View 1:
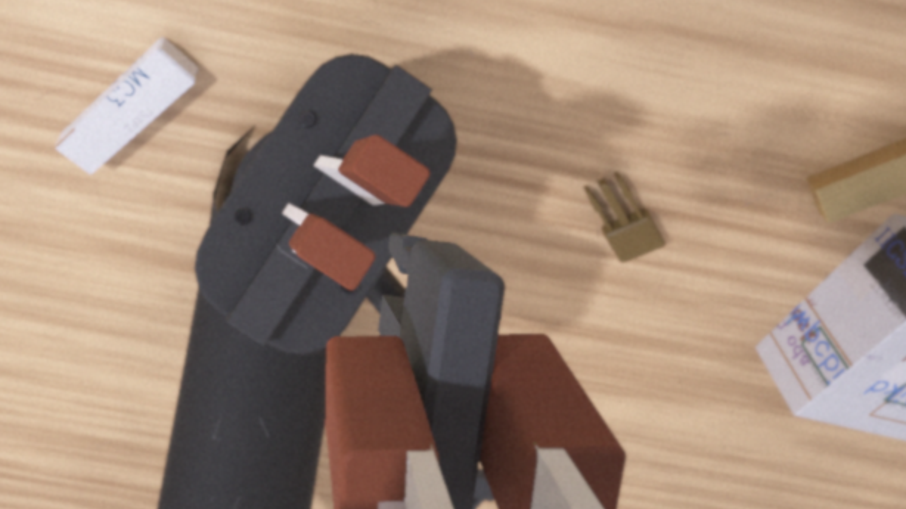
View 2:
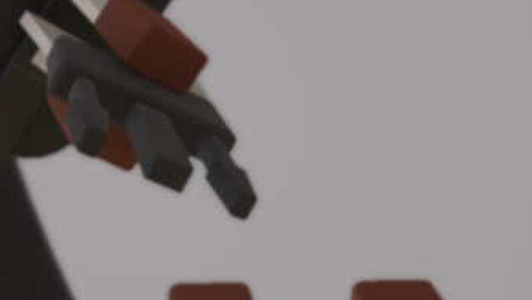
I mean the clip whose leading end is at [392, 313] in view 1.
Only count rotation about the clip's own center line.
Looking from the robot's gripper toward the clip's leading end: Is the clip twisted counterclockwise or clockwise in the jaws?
Clockwise
